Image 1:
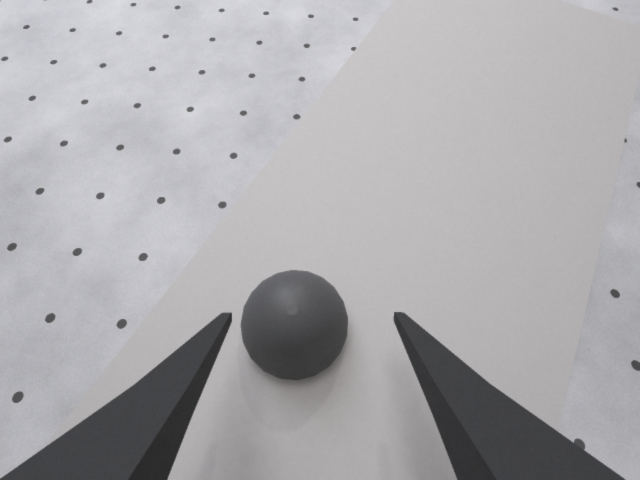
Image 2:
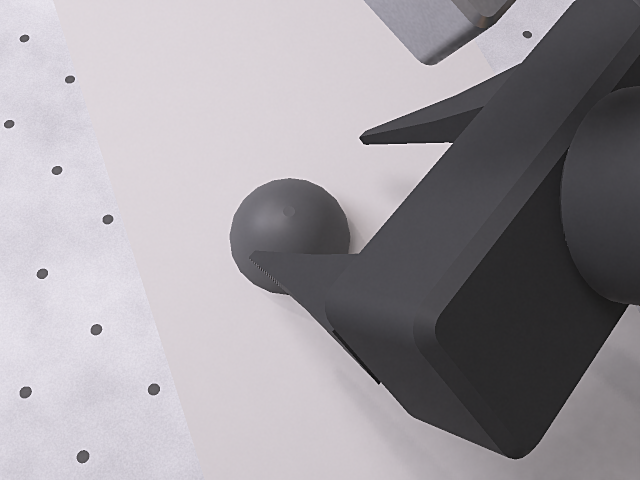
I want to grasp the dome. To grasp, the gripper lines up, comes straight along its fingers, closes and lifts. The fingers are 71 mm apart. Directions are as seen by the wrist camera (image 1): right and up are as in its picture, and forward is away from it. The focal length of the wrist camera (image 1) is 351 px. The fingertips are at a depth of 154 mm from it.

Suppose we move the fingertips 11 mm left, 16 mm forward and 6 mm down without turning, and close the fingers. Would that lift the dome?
No

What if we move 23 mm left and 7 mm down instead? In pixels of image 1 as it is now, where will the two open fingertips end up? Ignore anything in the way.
(178, 333) and (340, 332)

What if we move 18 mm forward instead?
(241, 308) and (385, 307)

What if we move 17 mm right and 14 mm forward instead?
(274, 310) and (423, 309)

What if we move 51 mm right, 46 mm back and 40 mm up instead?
(362, 219) and (592, 220)

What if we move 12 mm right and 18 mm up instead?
(260, 275) and (421, 275)

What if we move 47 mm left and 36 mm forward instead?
(161, 301) and (293, 301)

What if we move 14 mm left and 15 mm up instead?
(200, 281) and (362, 281)
